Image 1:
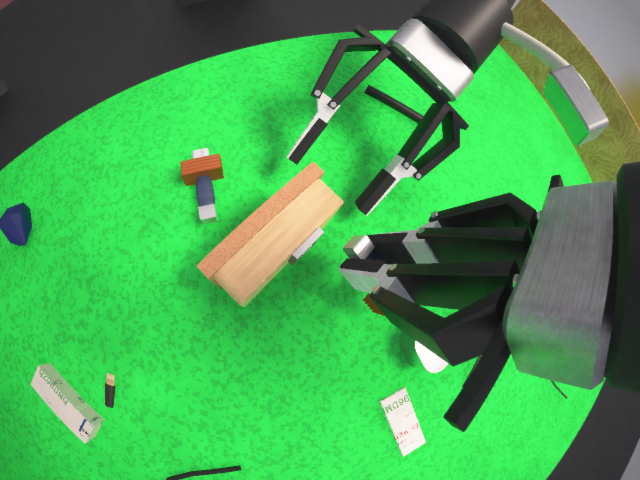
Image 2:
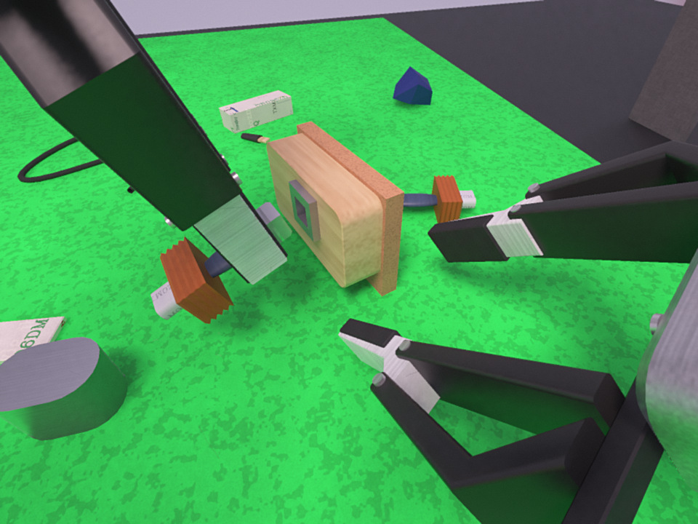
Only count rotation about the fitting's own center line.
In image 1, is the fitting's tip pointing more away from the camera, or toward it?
toward
